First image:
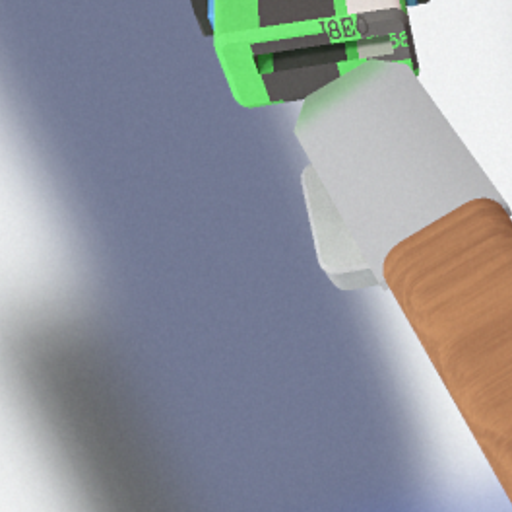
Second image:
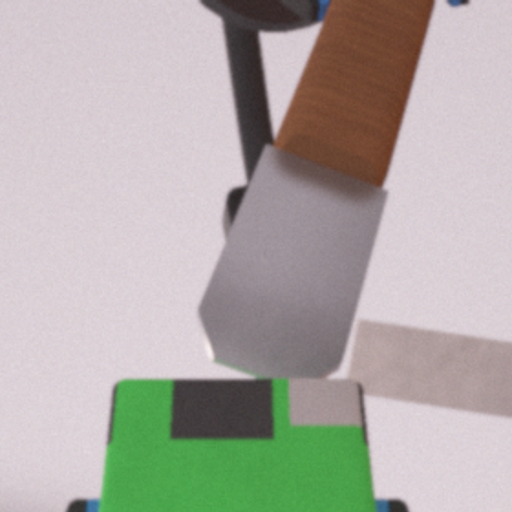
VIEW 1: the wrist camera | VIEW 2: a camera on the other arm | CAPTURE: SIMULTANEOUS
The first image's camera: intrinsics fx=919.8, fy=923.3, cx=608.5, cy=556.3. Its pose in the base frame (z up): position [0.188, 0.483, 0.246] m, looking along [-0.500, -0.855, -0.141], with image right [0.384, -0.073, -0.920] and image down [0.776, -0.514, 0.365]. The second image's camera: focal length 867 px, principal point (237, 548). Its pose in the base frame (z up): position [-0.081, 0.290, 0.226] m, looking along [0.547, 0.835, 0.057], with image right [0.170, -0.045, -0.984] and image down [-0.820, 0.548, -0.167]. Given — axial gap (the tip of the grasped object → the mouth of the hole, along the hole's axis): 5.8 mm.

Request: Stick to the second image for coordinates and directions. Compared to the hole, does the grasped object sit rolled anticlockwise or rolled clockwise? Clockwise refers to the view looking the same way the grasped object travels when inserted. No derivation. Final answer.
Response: anticlockwise
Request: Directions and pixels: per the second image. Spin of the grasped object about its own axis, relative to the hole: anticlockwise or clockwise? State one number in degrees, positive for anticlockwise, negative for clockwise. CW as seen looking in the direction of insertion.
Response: 13
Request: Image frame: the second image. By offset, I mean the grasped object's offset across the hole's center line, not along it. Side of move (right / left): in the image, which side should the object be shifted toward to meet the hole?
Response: Left
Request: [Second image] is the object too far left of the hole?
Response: no
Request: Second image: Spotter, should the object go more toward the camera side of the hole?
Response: No
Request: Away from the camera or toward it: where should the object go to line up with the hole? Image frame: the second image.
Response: Away from it
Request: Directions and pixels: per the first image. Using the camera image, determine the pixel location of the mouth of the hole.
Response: (324, 54)
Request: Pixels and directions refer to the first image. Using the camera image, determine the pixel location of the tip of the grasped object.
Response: (339, 80)
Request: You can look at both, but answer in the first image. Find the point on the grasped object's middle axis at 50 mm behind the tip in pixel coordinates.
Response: (438, 236)
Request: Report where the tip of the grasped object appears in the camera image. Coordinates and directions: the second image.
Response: (256, 375)
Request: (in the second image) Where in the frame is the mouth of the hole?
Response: (244, 413)
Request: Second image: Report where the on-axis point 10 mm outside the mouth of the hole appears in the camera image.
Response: (244, 365)
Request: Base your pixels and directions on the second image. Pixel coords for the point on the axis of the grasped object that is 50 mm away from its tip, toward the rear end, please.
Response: (322, 183)
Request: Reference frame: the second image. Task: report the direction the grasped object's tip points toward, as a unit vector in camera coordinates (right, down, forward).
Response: [-0.25, 0.81, -0.53]
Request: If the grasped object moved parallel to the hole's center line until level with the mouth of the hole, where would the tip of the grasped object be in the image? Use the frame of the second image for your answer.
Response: (257, 404)
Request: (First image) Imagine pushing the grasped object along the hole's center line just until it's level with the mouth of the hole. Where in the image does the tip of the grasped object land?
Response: (337, 63)
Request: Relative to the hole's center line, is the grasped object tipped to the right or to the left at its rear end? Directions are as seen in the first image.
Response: right
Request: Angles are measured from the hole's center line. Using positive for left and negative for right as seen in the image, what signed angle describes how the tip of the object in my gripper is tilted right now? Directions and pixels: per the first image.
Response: 14°
